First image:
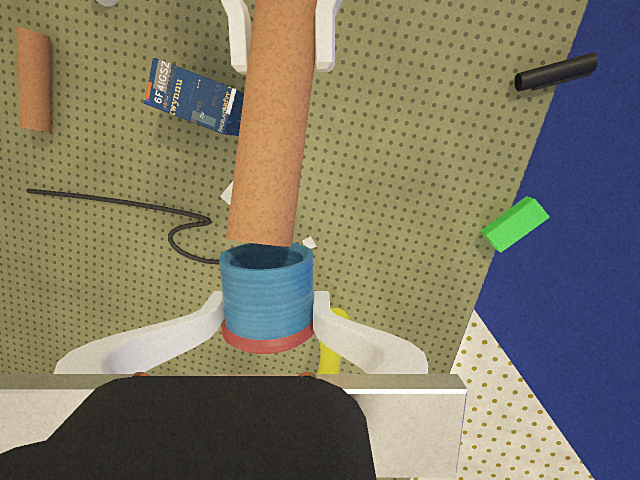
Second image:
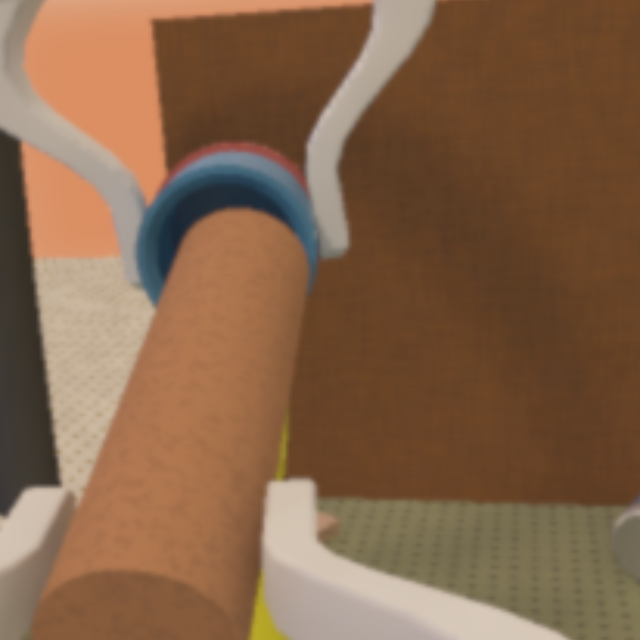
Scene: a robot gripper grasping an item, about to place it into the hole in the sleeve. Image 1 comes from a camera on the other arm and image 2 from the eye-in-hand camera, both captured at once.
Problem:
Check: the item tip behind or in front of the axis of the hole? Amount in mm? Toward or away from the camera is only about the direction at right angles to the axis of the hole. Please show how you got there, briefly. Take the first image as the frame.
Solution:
Leading end at (259, 242), hole at (266, 254)
Gap along the axis ≈ 3.8 mm
Pushed straight in, it lands at (259, 252)
Its miss has a component of 2.3 px away from the viewer
Scale that way ≈ 0.83 px/mm
Offset = 2.3 / 0.83 = 2.8 mm
Answer: Behind, 2.8 mm
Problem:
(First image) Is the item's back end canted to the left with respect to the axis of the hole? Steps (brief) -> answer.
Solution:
Leading end at (259, 242)
50 mm back along its center line: (276, 110)
If it were straight, that would be at (251, 98)
The difference has a component of 25.1 px to the right
At about 2.86 px/mm, that's 25.1 / 2.86 = 8.8 mm
Its back end leans asin(8.8 / 50) = 10° that way, so its leading end points to the left
Answer: No
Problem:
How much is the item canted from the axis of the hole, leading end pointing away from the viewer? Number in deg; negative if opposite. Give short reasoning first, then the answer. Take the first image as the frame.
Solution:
If it were straight, the item would be seen about 74° from end-on
It's seen about 88° from end-on
Its back end leans 88 - 74 = 14° away from the viewer, so its leading end points toward the viewer
Answer: -14
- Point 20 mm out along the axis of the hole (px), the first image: (264, 200)
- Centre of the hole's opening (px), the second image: (226, 255)
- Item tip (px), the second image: (243, 269)
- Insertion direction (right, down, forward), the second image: [0.00, -0.24, 0.97]
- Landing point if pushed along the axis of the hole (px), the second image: (244, 265)
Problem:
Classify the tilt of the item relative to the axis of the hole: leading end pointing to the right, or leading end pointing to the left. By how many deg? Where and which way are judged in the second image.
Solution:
Right, 5 deg
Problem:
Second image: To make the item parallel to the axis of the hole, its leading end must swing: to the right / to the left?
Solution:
Left
